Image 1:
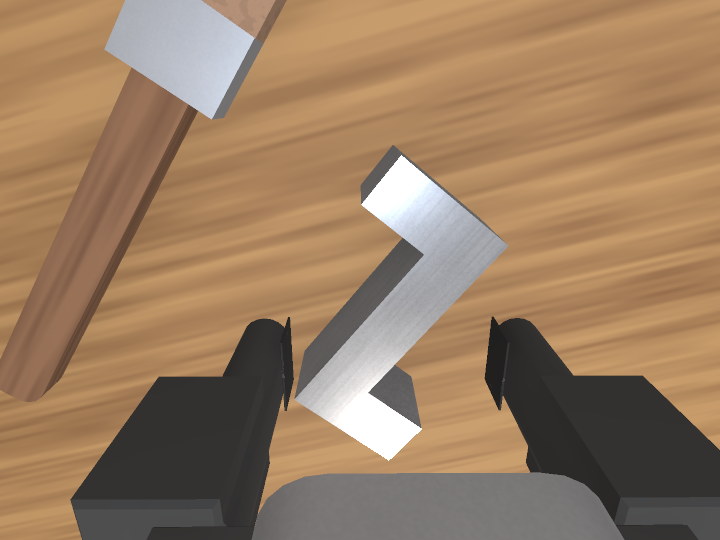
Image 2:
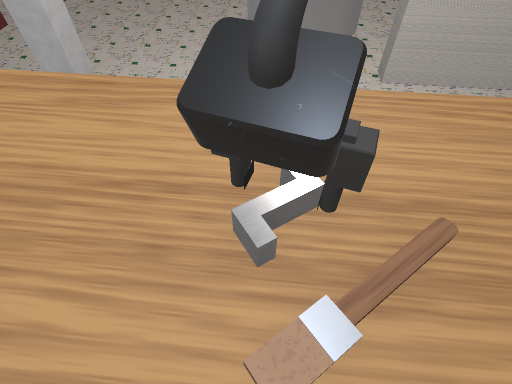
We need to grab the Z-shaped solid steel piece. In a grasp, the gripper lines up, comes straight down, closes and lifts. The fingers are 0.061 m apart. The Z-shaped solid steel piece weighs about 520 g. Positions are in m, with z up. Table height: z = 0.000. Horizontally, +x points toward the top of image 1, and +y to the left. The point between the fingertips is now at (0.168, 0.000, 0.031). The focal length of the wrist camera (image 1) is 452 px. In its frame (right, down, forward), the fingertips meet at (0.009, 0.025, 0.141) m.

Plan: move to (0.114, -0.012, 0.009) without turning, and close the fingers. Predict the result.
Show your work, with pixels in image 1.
Open fingertips: (335, 440) and (488, 439)
Their height above the table: 0.009 m
Way in: clear.
The fingers overlap it by 0.022 m from their tips.
They only catch its edge, so the first finger pushes it aside.
Answer: A finger catches its edge, and pushes it aside.

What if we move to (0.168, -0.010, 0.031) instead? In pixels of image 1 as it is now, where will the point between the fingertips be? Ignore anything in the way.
(421, 348)

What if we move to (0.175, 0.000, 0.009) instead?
(386, 300)
